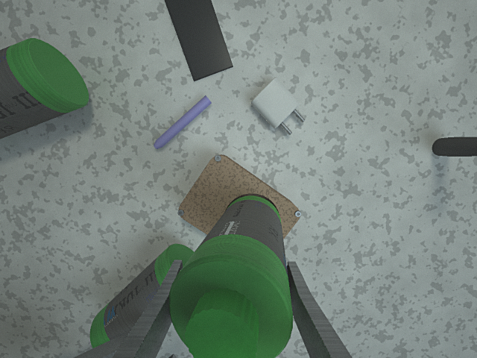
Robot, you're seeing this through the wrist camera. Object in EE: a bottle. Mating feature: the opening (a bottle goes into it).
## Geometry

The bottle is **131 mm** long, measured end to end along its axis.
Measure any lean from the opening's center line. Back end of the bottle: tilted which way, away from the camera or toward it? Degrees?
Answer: Toward the camera, 2°
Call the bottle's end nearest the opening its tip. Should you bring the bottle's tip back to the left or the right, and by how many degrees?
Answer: The left, 10°
